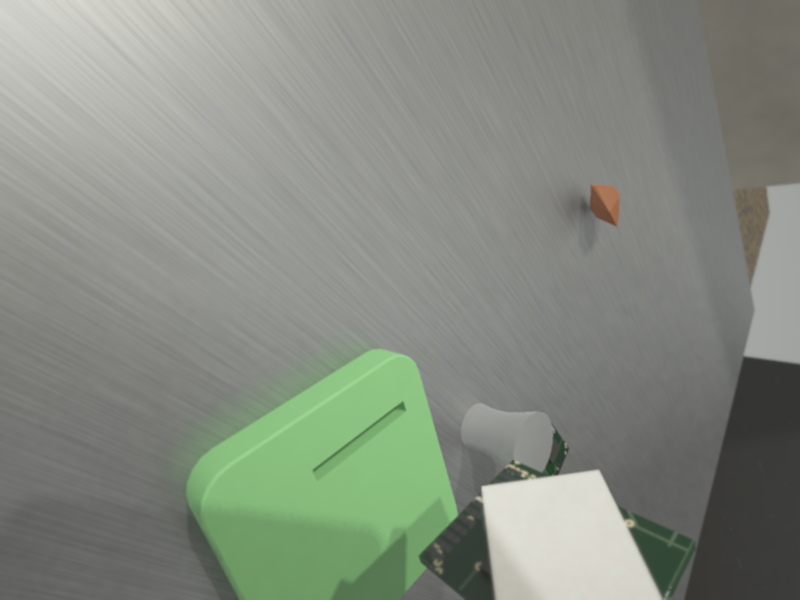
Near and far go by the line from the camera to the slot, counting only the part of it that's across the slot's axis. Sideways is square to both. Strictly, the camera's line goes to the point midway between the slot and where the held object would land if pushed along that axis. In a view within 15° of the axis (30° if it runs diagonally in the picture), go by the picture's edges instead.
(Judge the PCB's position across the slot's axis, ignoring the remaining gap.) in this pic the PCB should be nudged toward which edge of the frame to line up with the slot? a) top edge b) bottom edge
a
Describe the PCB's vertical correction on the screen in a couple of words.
Move it up
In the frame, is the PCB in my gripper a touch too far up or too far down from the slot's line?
down
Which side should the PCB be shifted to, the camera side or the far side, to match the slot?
The camera side, 2 mm.
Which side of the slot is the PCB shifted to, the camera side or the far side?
The far side, 2 mm.
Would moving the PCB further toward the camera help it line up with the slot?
Yes
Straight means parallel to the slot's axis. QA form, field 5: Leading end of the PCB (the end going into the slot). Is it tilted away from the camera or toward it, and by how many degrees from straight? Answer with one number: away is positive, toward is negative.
2°
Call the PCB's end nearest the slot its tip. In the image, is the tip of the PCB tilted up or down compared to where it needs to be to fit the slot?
up
